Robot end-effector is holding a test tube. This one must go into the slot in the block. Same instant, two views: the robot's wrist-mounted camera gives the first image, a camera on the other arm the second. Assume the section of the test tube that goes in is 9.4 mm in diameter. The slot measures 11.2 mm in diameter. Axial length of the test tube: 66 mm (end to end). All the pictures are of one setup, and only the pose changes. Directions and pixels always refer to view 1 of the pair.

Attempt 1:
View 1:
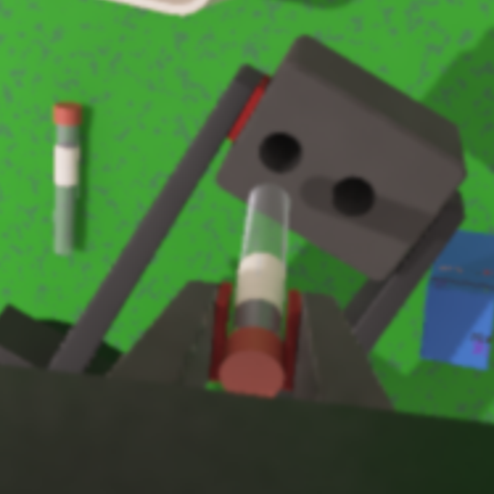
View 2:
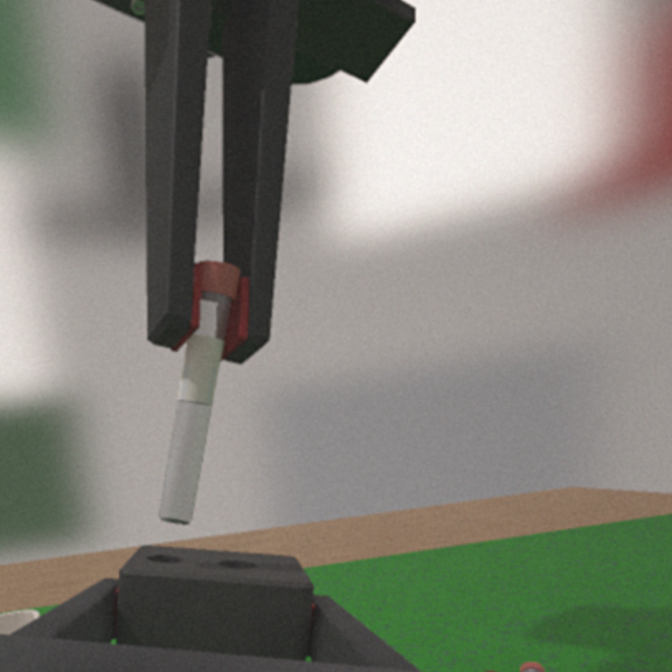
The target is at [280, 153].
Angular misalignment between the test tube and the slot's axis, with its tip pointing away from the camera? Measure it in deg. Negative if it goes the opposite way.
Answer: -3

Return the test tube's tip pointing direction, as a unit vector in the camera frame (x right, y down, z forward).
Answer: [0.12, -0.47, 0.88]

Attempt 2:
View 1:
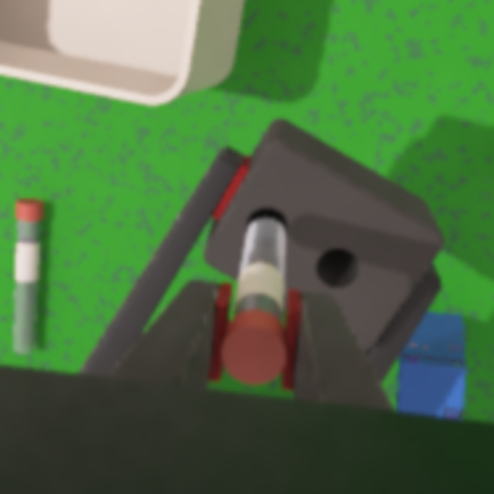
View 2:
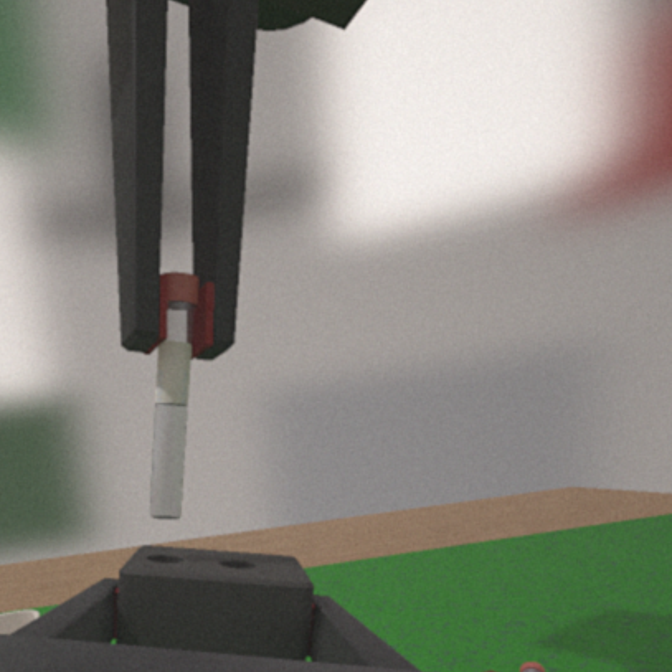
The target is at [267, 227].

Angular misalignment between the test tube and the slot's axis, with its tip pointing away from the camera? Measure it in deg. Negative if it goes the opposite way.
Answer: 0

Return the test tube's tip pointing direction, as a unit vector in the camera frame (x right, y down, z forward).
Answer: [0.10, -0.27, 0.96]

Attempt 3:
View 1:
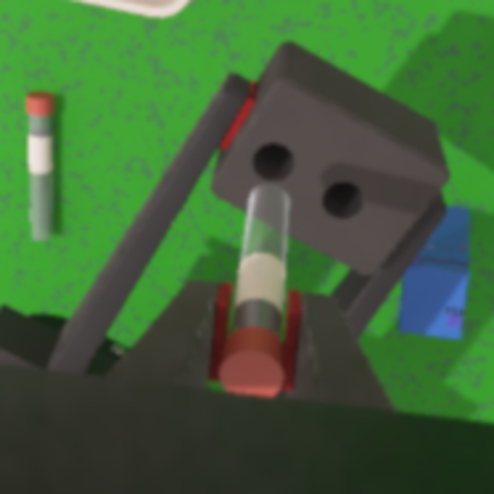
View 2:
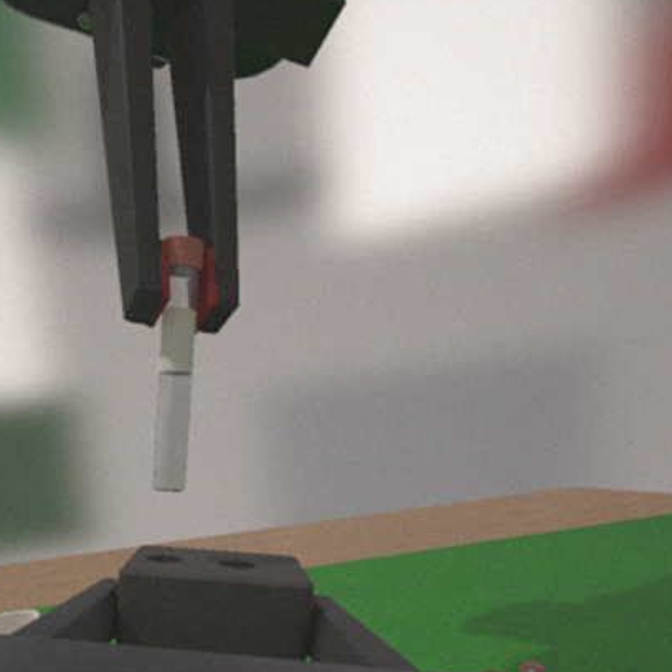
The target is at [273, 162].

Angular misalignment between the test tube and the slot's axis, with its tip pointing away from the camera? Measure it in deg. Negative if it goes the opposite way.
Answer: 0

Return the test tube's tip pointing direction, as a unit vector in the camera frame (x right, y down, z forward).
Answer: [0.12, -0.47, 0.88]

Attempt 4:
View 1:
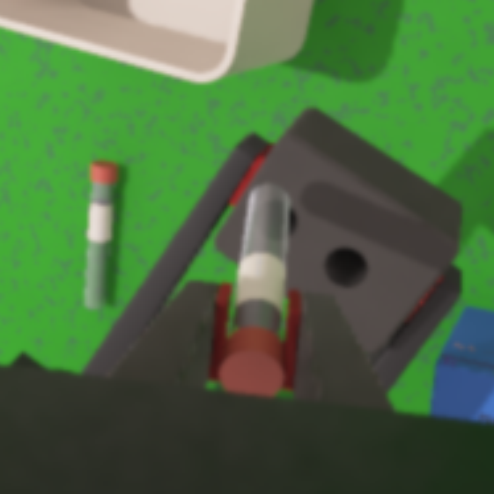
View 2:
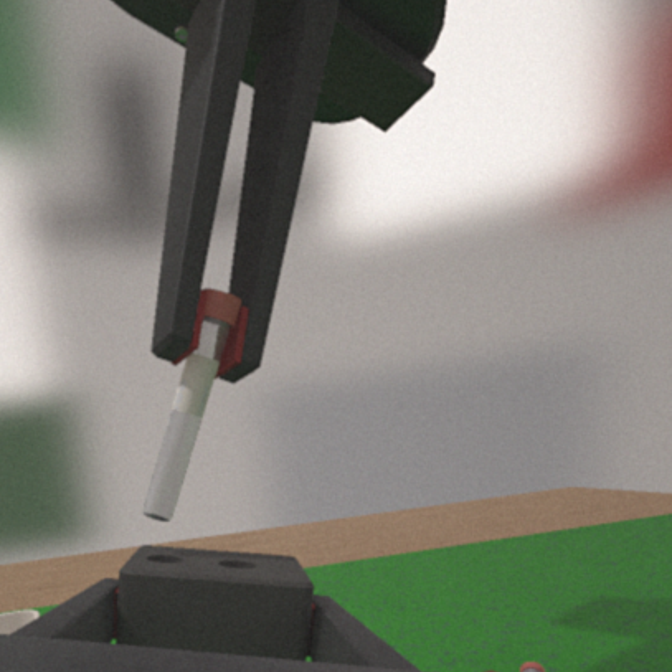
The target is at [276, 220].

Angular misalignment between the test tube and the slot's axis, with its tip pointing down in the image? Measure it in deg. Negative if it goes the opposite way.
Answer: -9

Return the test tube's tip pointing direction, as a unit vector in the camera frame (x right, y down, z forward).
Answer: [0.12, -0.47, 0.88]

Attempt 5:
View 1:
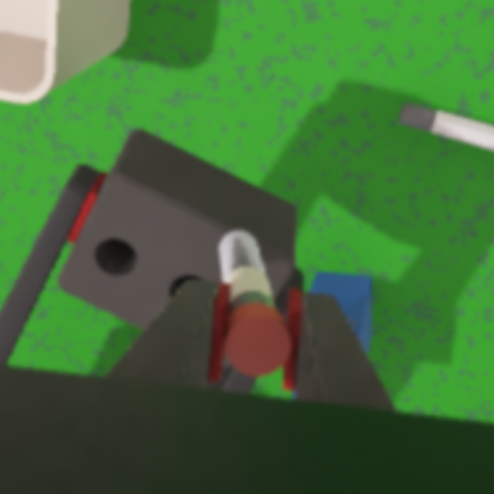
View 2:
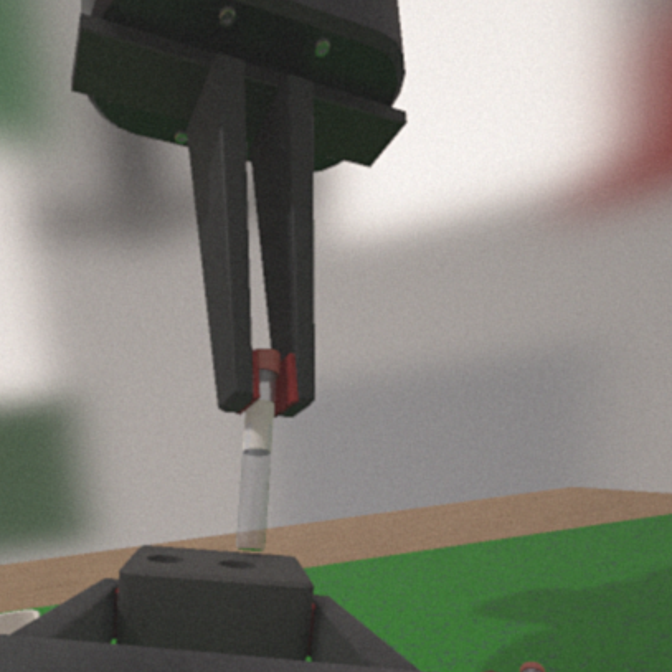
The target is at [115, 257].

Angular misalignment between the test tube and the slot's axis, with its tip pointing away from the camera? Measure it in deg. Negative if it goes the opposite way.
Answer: 16

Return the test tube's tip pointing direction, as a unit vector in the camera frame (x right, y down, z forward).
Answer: [-0.01, -0.20, 0.98]
